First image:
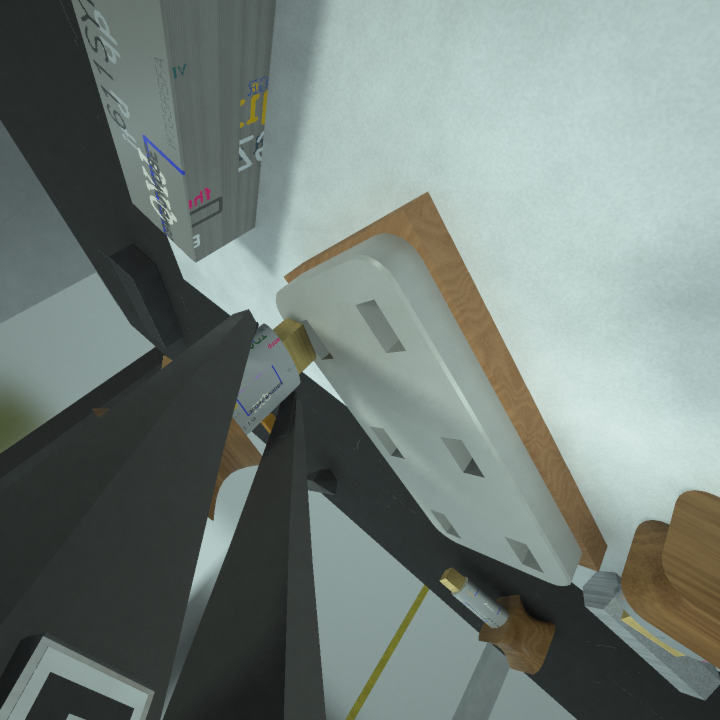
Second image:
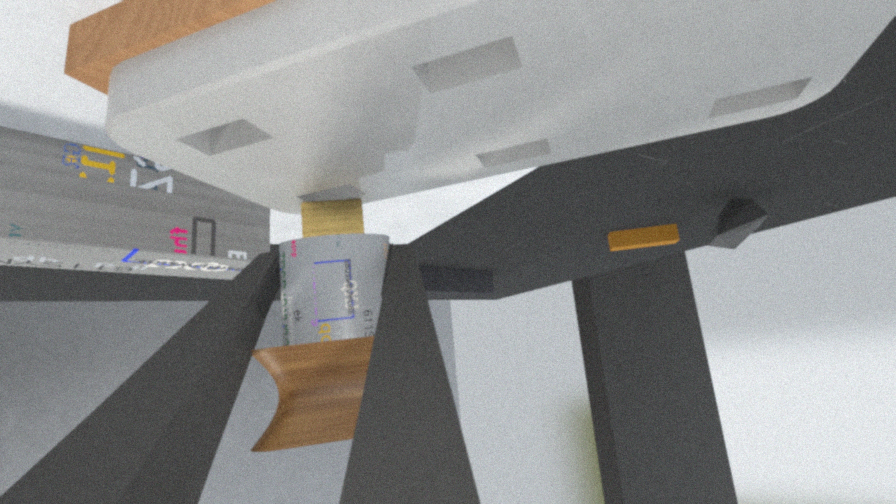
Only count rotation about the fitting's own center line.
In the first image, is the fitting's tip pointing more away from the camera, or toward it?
away

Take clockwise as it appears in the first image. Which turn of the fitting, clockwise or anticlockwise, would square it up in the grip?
anticlockwise
